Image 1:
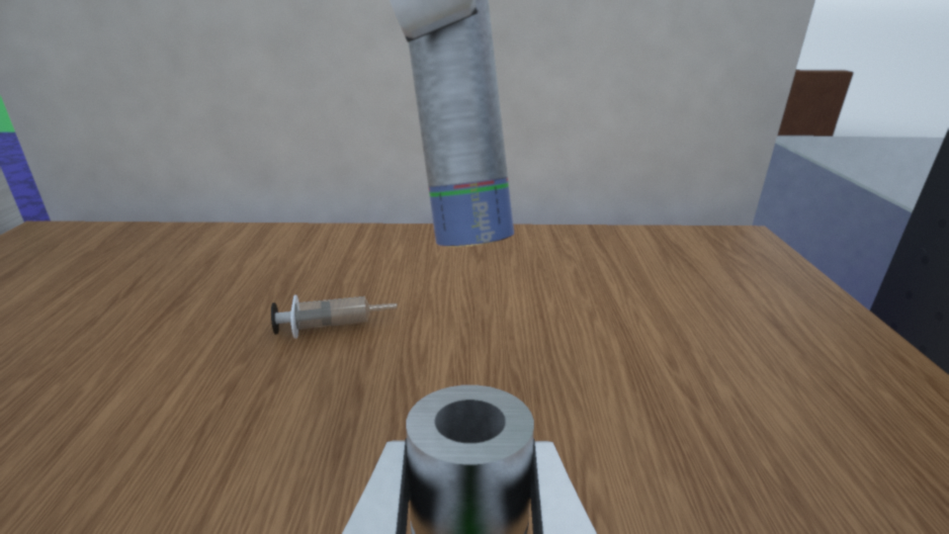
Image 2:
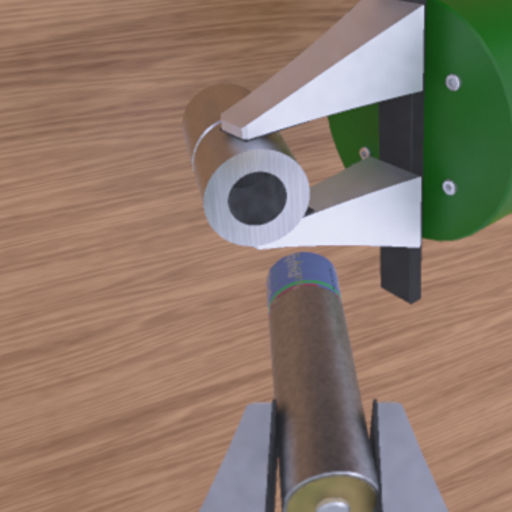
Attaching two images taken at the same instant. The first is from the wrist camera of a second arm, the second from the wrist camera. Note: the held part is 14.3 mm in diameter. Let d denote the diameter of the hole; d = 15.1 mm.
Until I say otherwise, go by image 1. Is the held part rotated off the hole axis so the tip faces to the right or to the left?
right

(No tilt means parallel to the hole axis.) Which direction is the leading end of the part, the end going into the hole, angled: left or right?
right

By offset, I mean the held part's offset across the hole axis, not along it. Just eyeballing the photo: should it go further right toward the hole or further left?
It should go further left.

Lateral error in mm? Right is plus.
0.8 mm

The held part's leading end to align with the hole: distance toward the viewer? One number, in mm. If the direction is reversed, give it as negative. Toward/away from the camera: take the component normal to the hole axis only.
-1.5

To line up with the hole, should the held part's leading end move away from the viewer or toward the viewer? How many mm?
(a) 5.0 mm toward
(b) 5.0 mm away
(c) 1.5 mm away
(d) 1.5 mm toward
c

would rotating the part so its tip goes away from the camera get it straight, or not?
yes

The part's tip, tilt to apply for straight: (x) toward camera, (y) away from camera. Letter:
y
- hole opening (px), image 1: (470, 420)
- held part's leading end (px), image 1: (475, 239)
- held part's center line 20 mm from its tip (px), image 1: (461, 127)
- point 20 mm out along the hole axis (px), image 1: (470, 335)
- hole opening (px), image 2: (257, 199)
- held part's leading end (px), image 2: (301, 278)
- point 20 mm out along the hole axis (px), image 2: (274, 236)
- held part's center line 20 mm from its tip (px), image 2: (311, 351)
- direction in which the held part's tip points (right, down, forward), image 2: [-0.14, -0.50, 0.85]
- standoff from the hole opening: 40.2 mm
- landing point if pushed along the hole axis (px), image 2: (263, 195)
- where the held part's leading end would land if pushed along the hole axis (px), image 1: (473, 424)

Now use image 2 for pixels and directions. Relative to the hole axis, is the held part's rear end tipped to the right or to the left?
left

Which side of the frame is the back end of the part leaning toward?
Left
